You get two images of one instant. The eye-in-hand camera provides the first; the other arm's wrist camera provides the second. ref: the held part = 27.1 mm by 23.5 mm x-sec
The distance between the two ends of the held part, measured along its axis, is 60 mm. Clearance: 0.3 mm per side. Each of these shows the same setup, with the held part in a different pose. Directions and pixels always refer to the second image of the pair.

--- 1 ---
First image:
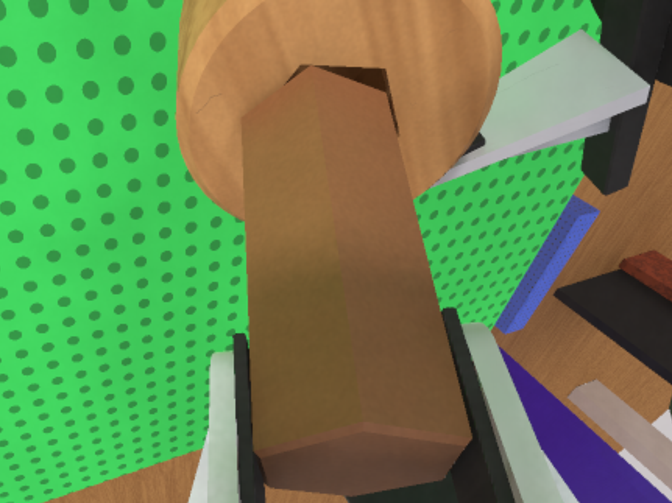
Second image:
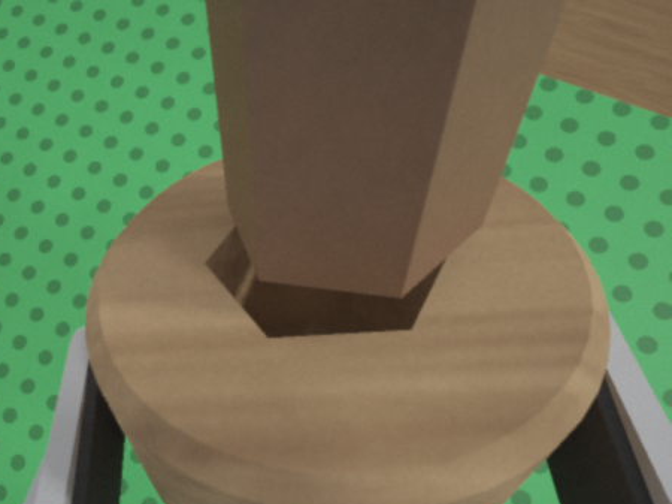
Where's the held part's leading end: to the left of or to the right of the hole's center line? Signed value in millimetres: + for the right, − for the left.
1.8
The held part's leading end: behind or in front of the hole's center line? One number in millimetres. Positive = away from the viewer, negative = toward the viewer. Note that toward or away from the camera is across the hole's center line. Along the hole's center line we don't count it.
2.3
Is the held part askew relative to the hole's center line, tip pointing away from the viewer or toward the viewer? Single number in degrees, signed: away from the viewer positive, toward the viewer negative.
-1
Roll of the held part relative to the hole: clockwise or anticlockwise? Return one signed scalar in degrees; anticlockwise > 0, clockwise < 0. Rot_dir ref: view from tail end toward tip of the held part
-16
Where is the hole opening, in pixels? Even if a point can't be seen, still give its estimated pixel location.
(324, 253)
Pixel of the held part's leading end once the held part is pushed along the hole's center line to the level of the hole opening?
(342, 240)

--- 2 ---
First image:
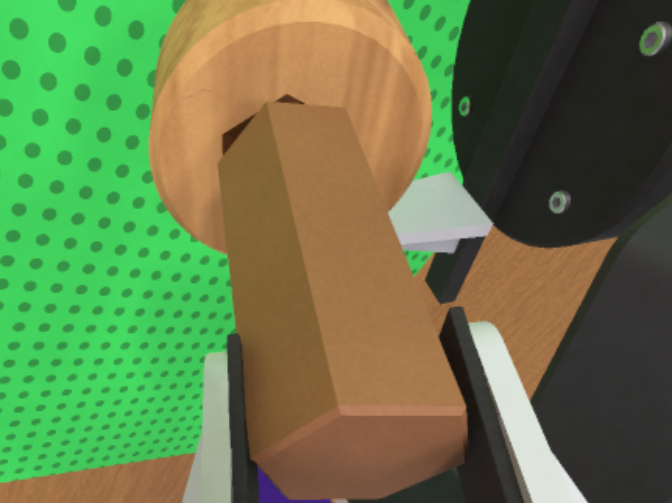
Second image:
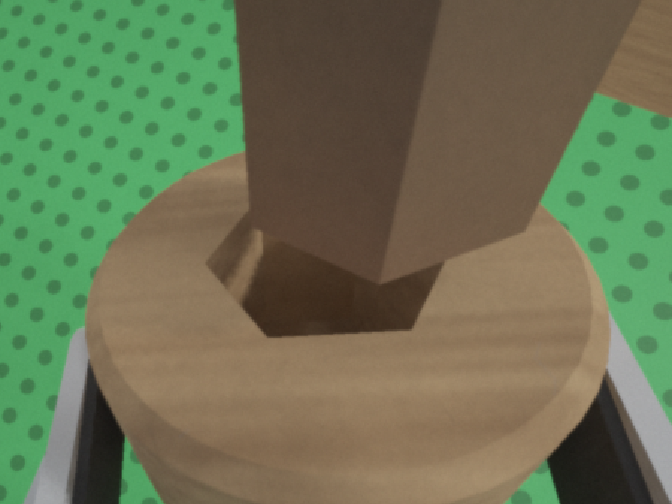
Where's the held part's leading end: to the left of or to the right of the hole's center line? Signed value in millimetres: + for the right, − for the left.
4.6
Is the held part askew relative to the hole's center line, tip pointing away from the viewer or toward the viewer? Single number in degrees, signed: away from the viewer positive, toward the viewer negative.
2
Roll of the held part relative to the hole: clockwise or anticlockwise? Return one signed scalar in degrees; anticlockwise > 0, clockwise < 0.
21
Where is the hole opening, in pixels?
(324, 253)
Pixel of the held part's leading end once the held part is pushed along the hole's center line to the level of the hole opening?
(367, 251)

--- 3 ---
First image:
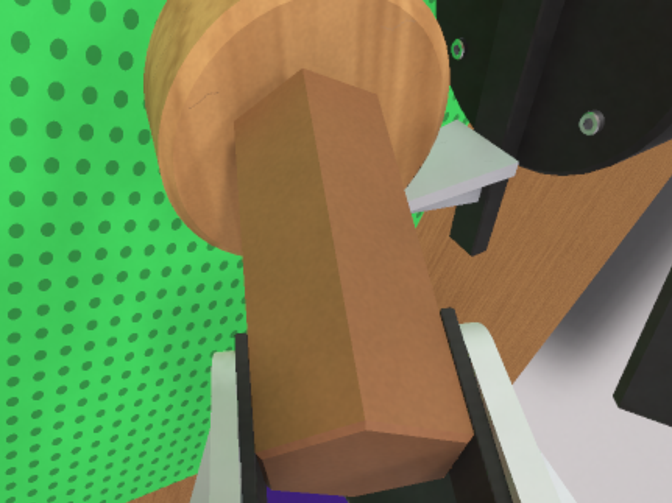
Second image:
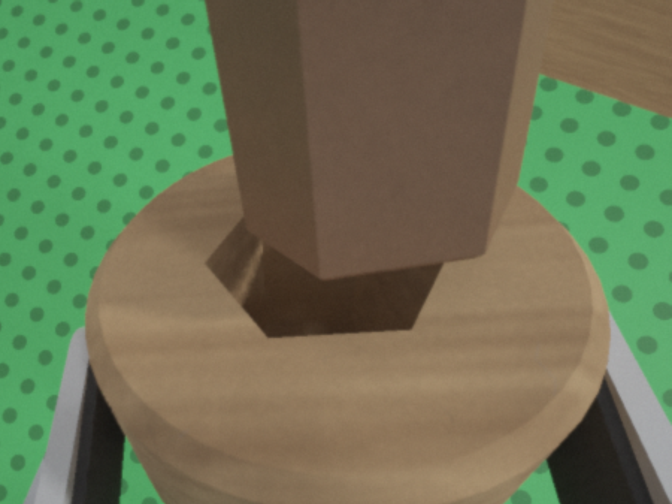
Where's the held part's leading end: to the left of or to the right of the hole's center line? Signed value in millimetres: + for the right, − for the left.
4.7
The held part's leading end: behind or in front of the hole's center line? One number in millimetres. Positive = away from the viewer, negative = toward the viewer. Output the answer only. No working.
1.4
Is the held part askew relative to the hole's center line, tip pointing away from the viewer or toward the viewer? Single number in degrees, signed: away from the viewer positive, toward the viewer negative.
-9
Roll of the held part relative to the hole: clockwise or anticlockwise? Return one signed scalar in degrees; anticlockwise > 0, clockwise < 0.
0
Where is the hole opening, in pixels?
(324, 253)
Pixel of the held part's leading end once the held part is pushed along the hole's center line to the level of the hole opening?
(369, 247)

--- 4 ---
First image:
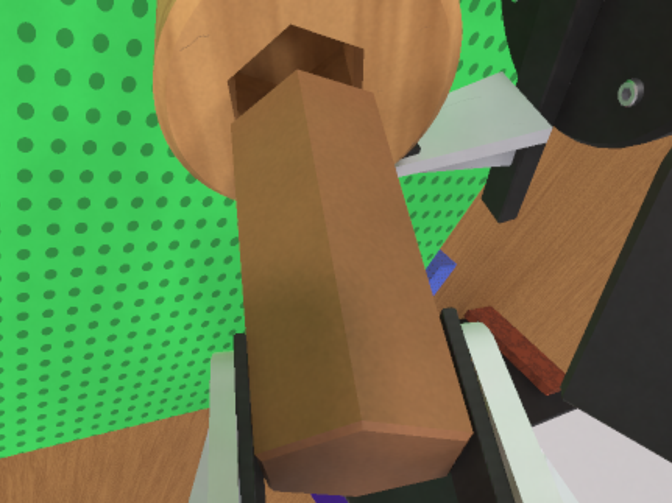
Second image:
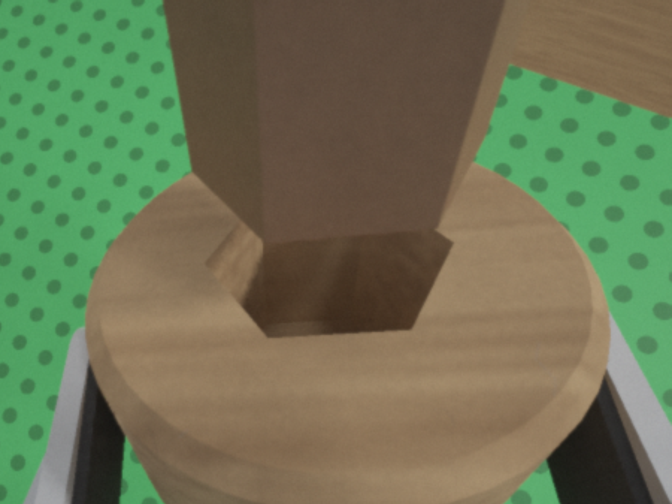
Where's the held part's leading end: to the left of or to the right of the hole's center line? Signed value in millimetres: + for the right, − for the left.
0.0
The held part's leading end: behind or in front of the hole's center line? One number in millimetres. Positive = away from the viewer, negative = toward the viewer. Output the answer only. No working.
0.2
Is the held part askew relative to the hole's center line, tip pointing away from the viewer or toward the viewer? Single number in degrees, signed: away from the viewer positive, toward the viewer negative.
0
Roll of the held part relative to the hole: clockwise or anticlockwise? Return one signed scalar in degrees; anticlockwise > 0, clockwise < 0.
0
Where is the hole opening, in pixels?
(324, 253)
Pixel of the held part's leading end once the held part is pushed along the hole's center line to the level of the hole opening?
(324, 252)

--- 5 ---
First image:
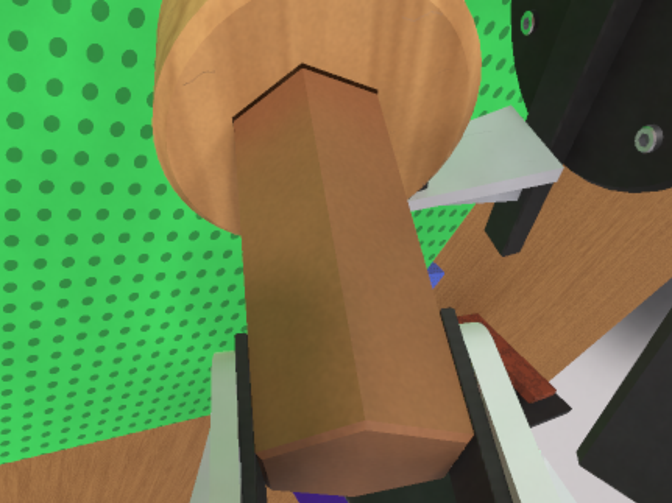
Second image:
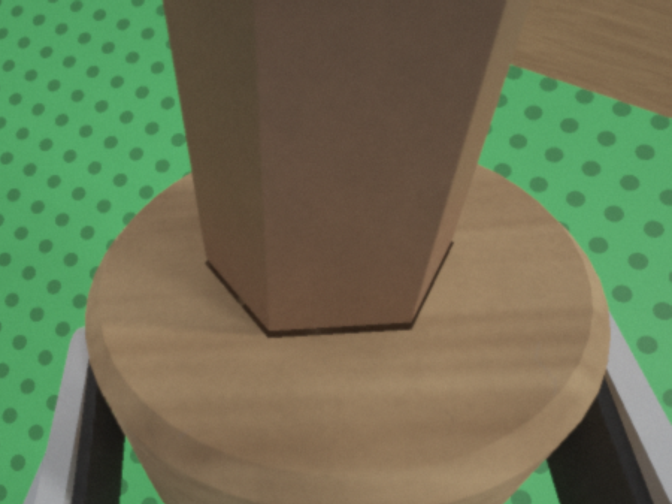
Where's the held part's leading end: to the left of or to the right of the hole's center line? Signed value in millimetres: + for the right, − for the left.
0.0
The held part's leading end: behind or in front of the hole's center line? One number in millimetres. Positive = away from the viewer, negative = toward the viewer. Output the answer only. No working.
0.0
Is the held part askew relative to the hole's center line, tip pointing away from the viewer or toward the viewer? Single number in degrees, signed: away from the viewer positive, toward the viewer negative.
0
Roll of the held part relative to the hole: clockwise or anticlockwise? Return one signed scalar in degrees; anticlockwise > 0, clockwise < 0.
0
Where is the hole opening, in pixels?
(324, 253)
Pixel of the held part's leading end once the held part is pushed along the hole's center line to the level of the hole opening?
(324, 253)
